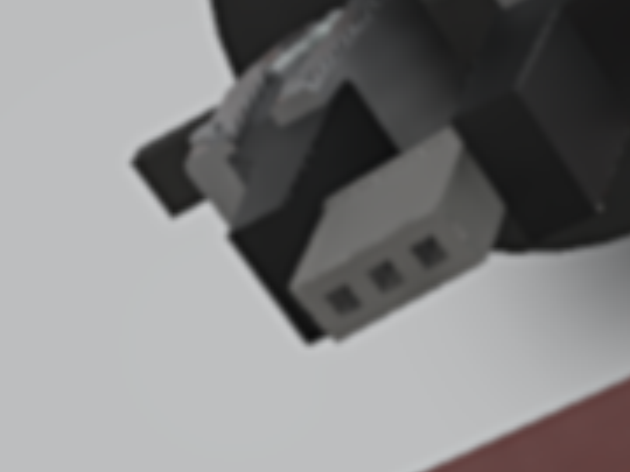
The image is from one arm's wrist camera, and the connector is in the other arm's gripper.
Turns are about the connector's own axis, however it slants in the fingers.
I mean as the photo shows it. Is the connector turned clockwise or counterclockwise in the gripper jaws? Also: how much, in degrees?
counterclockwise, 4 degrees
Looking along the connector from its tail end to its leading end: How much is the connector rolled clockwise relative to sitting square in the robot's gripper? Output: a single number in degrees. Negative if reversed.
4
